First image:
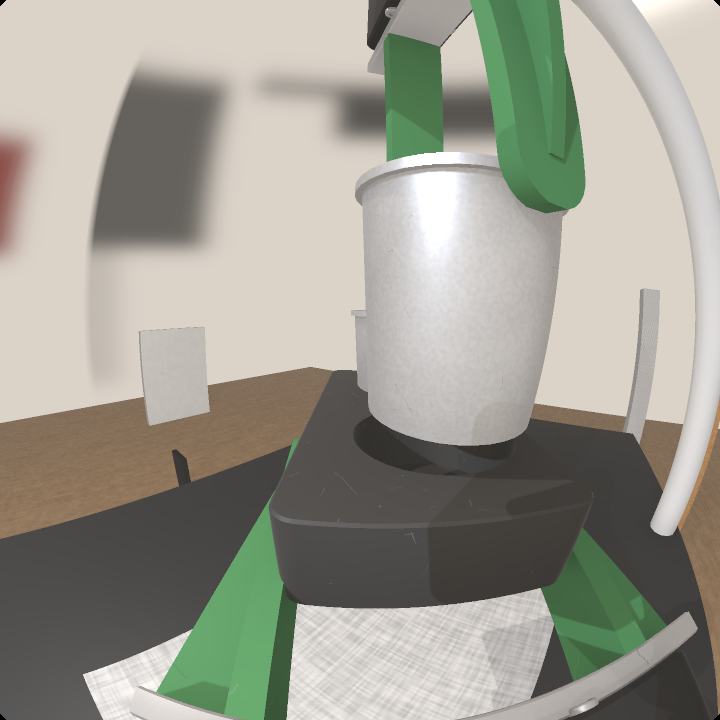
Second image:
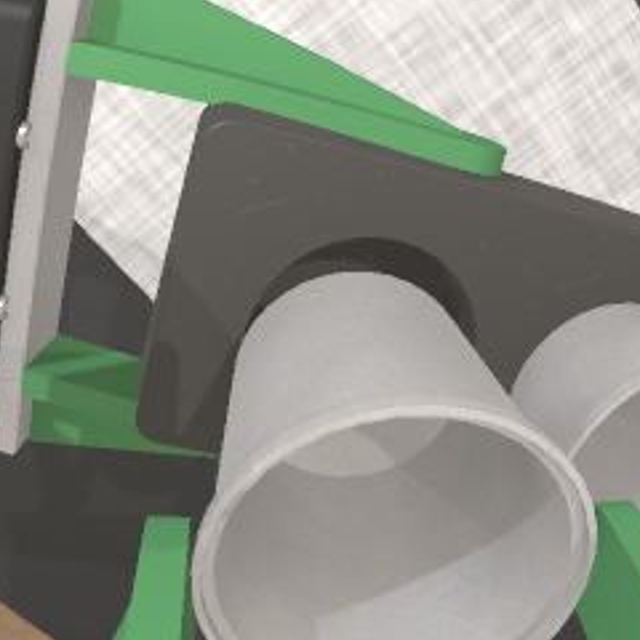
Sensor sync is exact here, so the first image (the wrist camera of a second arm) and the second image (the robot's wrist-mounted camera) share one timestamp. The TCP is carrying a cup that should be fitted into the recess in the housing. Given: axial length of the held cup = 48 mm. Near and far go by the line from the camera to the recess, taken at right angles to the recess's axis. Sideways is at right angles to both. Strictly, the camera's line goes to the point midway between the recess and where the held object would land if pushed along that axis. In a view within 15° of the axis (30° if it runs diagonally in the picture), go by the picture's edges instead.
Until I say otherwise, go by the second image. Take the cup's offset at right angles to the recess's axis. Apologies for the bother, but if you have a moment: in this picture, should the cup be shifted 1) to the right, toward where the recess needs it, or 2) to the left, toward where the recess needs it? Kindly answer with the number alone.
1

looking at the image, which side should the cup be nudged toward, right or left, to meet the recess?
right

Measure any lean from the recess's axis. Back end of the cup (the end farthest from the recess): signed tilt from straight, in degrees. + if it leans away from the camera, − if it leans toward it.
-2°

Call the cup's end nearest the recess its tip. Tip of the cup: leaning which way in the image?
Right

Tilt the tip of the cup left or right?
Left

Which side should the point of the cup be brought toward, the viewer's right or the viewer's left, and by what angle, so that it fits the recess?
The viewer's left, 3°
